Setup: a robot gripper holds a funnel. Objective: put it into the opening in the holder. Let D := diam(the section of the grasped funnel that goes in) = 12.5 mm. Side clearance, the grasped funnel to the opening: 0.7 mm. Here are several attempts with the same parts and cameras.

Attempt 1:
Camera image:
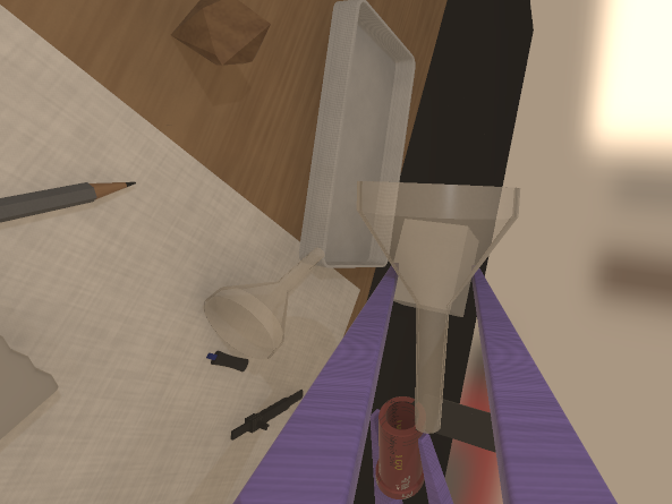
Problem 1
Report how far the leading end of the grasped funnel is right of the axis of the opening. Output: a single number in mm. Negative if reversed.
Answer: 10.4
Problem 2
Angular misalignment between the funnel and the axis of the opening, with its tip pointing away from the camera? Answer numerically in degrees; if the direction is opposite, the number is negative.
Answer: -20
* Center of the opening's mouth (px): [402, 415]
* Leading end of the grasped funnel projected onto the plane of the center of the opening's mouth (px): [427, 433]
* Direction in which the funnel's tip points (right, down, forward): [-0.04, 0.99, 0.13]

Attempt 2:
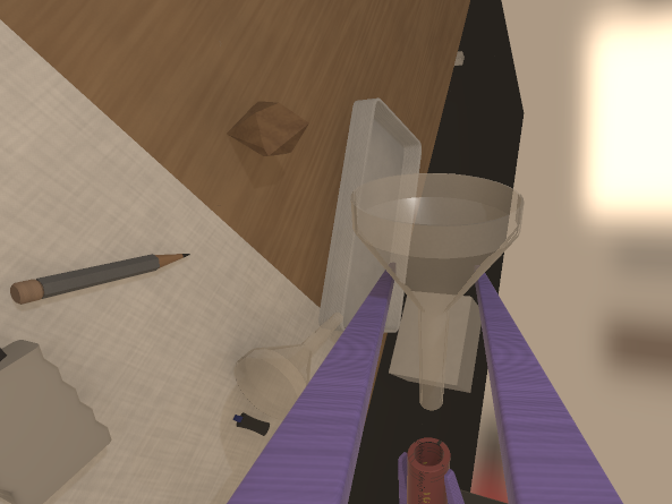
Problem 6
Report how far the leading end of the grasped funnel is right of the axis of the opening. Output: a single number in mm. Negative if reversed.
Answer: 0.2
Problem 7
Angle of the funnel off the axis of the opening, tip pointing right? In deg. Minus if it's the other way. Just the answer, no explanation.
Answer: 0
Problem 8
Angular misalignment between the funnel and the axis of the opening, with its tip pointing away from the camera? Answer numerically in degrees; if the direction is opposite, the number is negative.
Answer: 6
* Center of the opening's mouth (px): [428, 453]
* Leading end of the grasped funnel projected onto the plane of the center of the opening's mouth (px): [429, 454]
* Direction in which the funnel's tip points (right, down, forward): [-0.02, 0.92, 0.40]

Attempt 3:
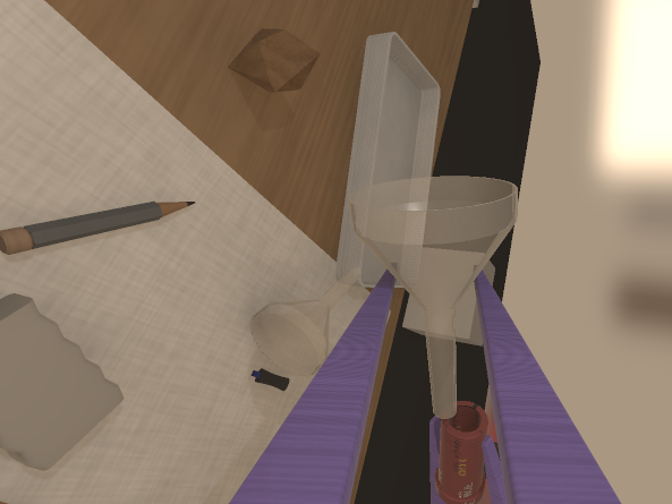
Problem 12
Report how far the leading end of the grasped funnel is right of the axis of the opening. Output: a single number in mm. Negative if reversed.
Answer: -8.4
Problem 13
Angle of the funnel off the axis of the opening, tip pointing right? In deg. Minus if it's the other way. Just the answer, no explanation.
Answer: 5
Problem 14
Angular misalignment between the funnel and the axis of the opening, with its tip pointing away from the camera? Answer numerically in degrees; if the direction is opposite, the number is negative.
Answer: -5
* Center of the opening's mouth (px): [464, 418]
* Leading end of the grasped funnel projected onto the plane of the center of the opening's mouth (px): [444, 412]
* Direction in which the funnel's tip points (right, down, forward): [0.06, 0.95, 0.31]

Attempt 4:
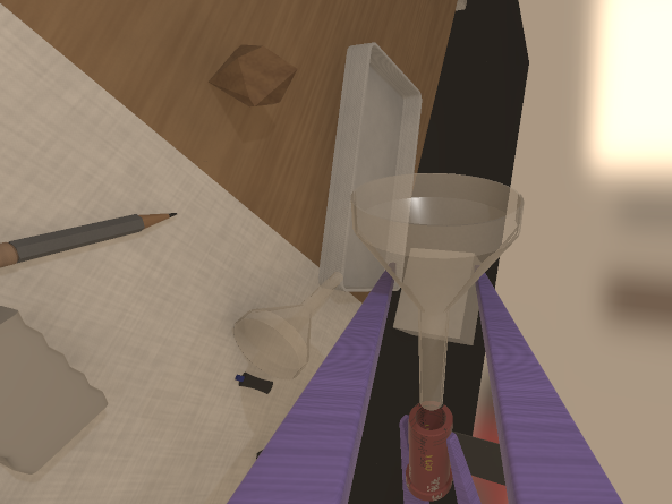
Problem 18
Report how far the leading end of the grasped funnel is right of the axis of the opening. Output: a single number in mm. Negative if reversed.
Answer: 0.0
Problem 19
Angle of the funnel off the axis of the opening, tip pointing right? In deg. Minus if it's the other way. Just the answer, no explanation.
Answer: 0
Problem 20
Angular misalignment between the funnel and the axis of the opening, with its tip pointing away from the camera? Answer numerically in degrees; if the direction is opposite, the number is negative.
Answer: 0
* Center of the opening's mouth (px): [430, 417]
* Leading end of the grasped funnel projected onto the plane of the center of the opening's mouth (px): [430, 417]
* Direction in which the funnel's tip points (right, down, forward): [-0.02, 0.92, 0.40]

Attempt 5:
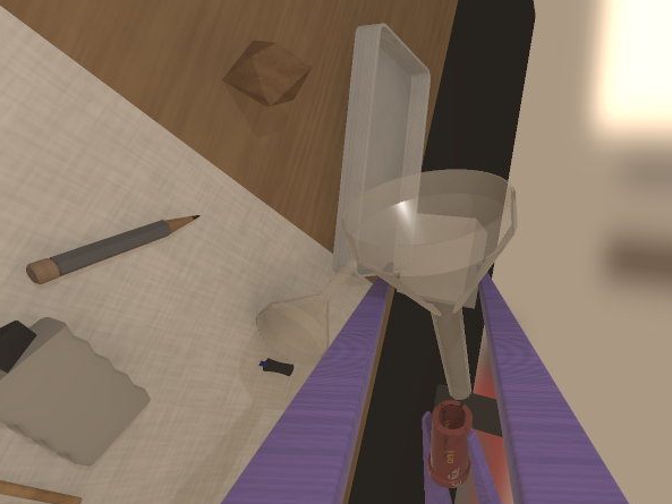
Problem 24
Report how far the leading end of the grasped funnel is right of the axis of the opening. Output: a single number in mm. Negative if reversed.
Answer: 2.8
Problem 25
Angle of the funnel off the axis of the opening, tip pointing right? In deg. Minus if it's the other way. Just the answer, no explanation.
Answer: 10
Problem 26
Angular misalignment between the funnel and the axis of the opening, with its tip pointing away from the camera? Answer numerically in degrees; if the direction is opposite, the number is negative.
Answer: 1
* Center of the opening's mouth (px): [452, 416]
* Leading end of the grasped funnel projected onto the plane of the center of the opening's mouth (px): [457, 422]
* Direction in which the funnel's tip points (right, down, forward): [0.15, 0.86, 0.48]

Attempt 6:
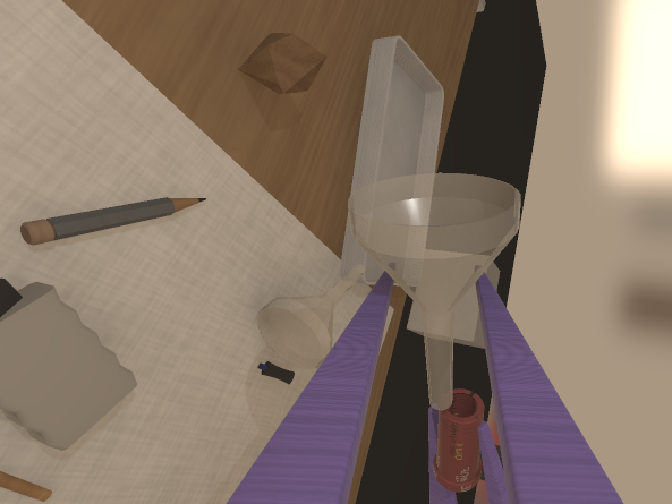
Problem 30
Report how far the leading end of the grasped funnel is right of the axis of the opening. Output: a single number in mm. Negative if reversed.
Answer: -9.0
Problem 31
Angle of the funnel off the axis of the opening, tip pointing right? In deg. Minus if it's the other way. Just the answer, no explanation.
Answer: 3
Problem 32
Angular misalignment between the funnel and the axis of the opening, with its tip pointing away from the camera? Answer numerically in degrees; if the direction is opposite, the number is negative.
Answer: 1
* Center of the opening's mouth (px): [461, 404]
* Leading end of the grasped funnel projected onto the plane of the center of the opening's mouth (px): [440, 402]
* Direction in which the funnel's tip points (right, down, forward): [0.04, 0.92, 0.40]

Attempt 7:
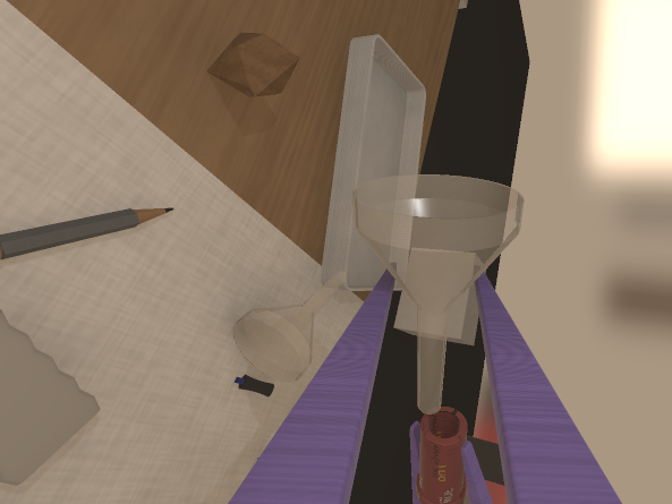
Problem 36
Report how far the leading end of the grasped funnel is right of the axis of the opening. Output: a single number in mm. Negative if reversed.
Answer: -6.5
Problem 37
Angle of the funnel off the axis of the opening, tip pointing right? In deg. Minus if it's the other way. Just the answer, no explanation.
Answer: -1
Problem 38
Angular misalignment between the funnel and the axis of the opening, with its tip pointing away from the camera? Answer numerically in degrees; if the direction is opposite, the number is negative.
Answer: -3
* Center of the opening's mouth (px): [443, 424]
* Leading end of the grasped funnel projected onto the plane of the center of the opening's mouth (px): [429, 410]
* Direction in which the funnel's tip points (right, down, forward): [-0.03, 0.93, 0.36]

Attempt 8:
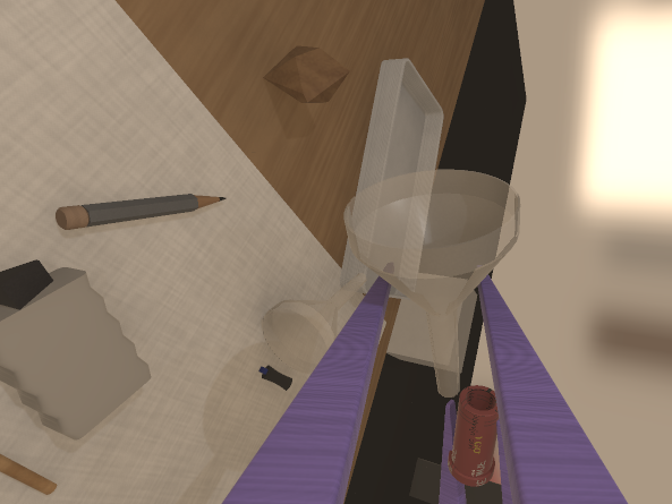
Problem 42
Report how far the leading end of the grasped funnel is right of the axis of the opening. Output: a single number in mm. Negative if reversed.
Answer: -15.0
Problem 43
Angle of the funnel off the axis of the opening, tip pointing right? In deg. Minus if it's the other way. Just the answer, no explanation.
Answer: 7
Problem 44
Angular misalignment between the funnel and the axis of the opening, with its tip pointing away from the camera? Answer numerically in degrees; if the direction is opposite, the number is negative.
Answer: 13
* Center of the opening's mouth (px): [480, 399]
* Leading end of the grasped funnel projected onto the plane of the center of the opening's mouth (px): [447, 395]
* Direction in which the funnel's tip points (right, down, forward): [0.09, 0.85, 0.51]
